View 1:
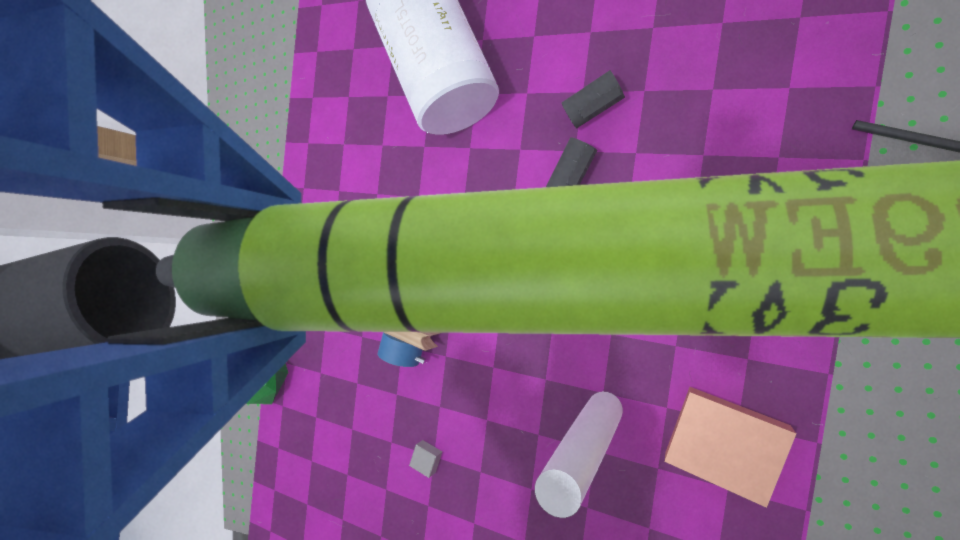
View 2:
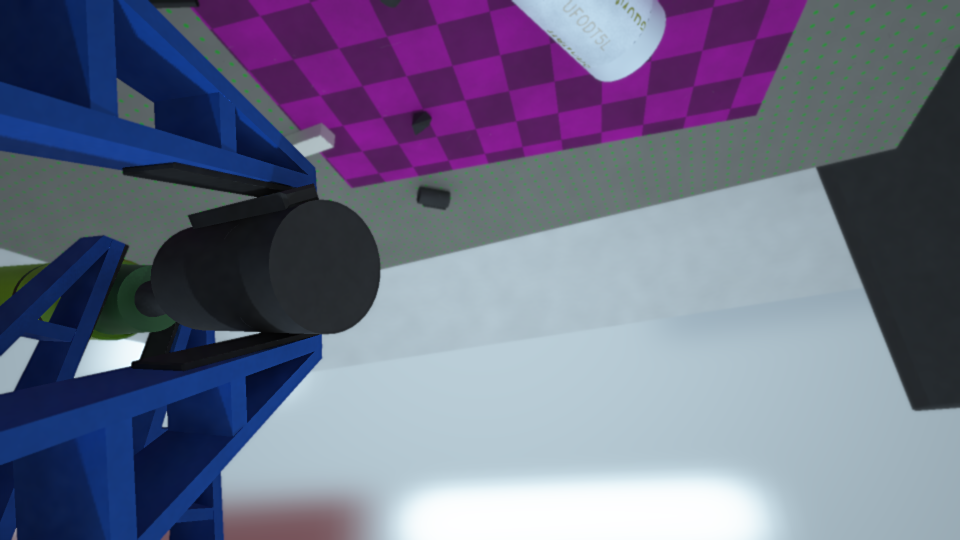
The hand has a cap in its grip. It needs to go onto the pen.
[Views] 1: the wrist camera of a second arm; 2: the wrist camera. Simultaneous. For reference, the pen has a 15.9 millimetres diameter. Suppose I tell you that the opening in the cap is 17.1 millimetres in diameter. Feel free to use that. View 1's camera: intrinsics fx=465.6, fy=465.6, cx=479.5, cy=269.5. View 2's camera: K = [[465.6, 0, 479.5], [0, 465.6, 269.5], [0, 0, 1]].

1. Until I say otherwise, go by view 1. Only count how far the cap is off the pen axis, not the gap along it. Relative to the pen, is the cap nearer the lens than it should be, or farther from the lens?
Farther
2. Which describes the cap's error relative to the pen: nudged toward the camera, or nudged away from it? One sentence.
It's nudged away from the camera.
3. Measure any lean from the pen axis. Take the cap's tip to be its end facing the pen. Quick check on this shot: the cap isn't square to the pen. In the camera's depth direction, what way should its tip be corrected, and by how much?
Toward the camera, 3°
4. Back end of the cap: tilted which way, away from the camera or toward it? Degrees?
Toward the camera, 3°
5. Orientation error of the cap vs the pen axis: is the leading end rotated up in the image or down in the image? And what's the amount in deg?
up, 10°
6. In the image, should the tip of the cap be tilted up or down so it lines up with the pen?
down
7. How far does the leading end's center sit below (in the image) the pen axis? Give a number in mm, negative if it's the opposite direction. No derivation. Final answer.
+4
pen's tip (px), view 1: (169, 271)
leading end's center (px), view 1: (127, 293)
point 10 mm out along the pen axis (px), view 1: (120, 272)
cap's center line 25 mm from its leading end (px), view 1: (16, 320)
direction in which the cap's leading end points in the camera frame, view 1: [0.96, -0.20, -0.20]
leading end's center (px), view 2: (209, 277)
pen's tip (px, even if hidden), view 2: (179, 298)
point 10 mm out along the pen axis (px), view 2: (213, 297)
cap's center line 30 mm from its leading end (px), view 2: (306, 268)
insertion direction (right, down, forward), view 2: [-0.92, 0.03, 0.39]
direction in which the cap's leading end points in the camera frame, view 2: [-0.83, 0.06, 0.55]
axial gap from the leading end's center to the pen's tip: 12 mm
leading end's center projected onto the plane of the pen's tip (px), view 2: (167, 279)
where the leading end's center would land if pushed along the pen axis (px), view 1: (185, 293)
